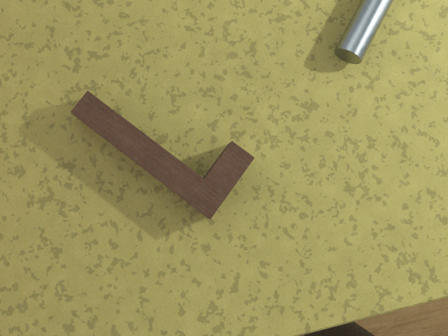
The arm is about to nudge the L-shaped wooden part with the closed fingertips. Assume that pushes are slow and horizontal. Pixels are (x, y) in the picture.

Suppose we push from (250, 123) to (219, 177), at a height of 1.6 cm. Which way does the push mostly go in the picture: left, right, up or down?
down

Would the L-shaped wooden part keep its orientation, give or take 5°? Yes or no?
No
